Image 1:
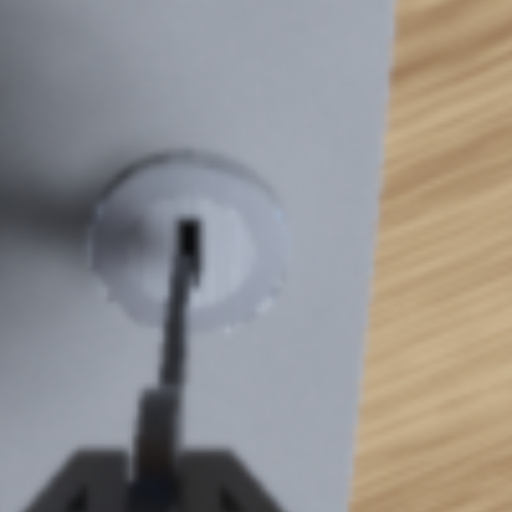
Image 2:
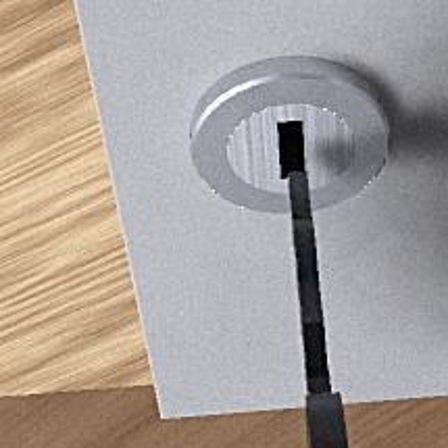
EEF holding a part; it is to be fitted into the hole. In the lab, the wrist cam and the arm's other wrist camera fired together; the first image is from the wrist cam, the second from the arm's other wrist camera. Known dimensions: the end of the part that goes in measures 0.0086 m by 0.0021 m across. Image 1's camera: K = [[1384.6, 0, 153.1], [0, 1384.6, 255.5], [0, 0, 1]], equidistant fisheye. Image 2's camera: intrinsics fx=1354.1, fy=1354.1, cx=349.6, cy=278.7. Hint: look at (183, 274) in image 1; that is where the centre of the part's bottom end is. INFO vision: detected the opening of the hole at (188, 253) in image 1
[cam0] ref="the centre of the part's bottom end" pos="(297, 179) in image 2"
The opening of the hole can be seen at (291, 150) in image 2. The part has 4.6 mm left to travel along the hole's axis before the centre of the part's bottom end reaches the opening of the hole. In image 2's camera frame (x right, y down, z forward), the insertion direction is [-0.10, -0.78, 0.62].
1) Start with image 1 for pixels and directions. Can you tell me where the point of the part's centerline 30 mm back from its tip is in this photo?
(166, 444)
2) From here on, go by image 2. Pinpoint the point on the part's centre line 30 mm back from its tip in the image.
(320, 407)
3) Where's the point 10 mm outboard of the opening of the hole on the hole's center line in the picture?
(297, 216)
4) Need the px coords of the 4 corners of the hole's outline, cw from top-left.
(276, 121), (303, 119), (305, 176), (280, 178)
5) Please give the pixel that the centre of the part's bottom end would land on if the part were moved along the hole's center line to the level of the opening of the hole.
(294, 149)
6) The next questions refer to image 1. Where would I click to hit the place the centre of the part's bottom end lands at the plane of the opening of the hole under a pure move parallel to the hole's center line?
(185, 253)
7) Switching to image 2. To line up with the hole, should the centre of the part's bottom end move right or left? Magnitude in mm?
0 mm
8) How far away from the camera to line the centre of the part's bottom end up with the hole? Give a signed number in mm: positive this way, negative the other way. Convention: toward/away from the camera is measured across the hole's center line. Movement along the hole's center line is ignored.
0
